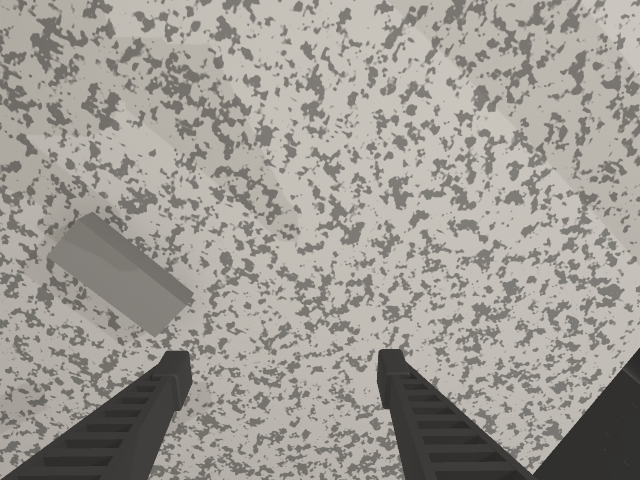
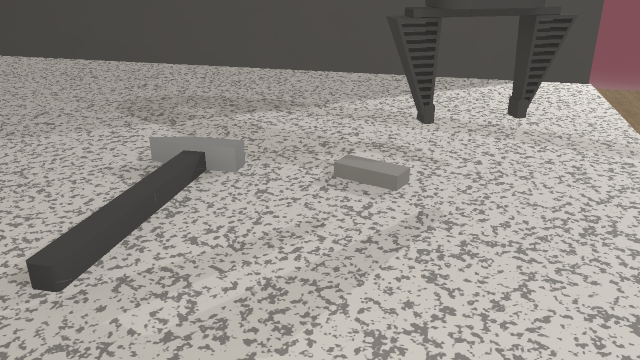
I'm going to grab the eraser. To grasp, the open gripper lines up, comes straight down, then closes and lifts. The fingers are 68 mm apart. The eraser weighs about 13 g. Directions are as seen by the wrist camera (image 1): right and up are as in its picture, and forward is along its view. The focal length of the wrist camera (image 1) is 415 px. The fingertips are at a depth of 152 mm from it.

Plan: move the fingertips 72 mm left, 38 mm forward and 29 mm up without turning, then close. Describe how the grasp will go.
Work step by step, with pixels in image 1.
Open fingertips: [59, 279] and [208, 278]
Their height above the table: 5 mm
Way in: clear.
The fingers overlap it by 8 mm from their tips.
Width at the pads: 36 mm
Once gripped, the pads press on it head-on.
Weight: about 13 g
Center of mass: [124, 275], 4 mm horizontally from the middle of where it's gripped
The pads can hold that.
Answer: It's held firmly, and lifts cleanly.

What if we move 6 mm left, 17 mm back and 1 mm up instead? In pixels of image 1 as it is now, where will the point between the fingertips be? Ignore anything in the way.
[260, 380]
